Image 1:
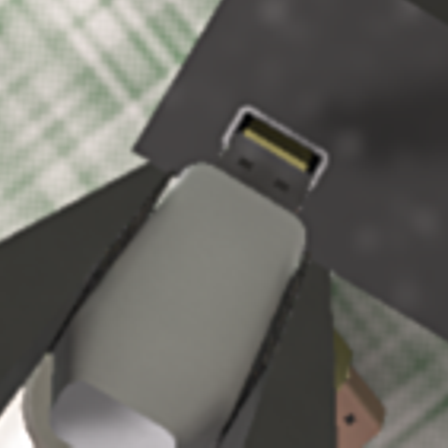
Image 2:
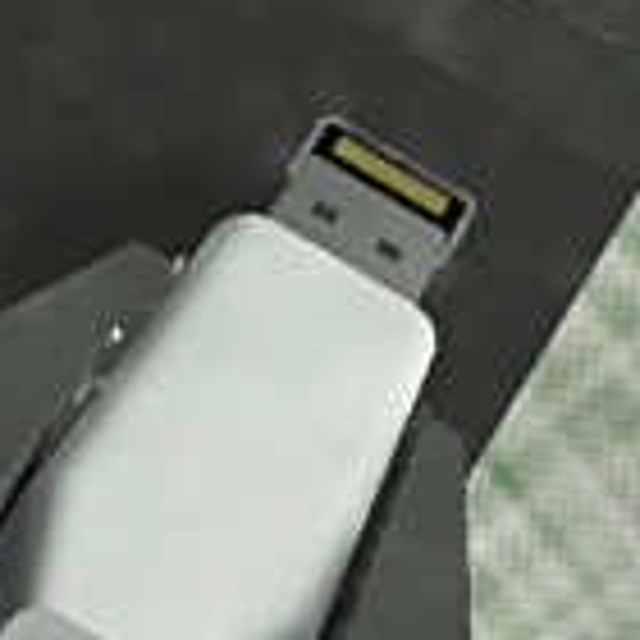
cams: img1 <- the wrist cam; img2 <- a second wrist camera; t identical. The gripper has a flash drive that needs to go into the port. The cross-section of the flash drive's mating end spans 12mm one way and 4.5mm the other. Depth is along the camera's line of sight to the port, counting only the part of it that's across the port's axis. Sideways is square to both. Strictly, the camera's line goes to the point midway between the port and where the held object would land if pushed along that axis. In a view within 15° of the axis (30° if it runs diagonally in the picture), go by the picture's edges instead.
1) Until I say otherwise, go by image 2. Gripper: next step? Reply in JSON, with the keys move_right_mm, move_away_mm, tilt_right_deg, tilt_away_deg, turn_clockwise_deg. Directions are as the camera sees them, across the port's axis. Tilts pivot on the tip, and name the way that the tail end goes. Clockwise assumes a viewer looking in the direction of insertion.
{"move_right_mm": 0.2, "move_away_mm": 0.1, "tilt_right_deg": 0, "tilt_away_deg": 0, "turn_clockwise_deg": 0}
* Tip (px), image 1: [267, 167]
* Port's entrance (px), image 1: [275, 149]
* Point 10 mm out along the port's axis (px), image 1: [253, 188]
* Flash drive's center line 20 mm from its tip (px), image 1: [214, 258]
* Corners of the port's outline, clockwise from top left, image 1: [245, 108], [325, 156], [306, 189], [226, 141]
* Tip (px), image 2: [364, 217]
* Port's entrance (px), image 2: [382, 190]
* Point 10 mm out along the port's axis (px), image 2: [343, 260]
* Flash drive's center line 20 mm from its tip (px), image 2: [272, 382]
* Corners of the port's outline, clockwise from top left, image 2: [328, 119], [471, 204], [436, 262], [293, 177]
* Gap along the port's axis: 4.4 mm
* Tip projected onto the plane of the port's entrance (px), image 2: [380, 188]
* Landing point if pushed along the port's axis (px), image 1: [277, 150]
